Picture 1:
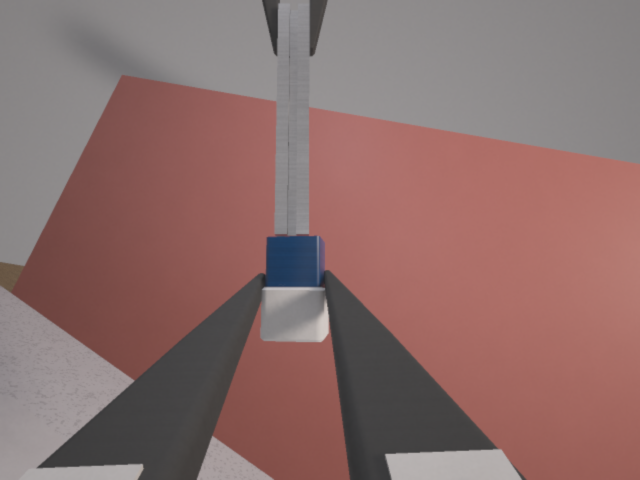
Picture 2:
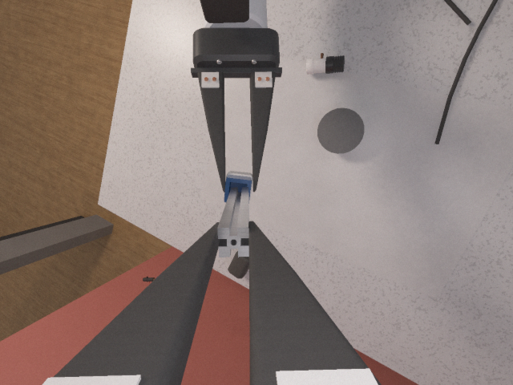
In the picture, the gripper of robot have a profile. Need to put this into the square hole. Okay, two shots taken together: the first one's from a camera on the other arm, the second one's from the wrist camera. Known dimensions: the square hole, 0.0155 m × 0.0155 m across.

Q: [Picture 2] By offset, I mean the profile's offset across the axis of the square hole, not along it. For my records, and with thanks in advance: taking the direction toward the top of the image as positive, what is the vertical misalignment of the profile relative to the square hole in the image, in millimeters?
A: -3.3 mm
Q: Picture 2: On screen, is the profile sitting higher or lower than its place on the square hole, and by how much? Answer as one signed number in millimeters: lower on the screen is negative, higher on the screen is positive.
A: -3.3 mm
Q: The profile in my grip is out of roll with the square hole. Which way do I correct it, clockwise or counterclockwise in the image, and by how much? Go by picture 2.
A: Clockwise, by 8.6°.
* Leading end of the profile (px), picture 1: [292, 236]
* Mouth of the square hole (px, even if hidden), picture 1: [297, 240]
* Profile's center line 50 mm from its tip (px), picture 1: [293, 132]
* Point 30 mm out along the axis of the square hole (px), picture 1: [297, 175]
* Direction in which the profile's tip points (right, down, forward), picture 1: [0.00, 0.99, -0.15]
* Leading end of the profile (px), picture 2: [240, 195]
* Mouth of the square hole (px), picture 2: [237, 191]
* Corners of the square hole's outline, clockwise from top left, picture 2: [229, 181], [247, 183], [245, 200], [228, 198]
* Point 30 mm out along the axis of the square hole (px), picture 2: [236, 198]
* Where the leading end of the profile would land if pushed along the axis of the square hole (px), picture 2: [240, 195]
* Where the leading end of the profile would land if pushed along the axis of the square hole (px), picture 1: [292, 241]
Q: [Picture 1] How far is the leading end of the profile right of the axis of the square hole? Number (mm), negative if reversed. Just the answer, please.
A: -2.1
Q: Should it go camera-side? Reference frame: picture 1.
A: Yes.
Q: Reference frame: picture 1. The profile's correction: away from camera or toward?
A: Toward the camera.
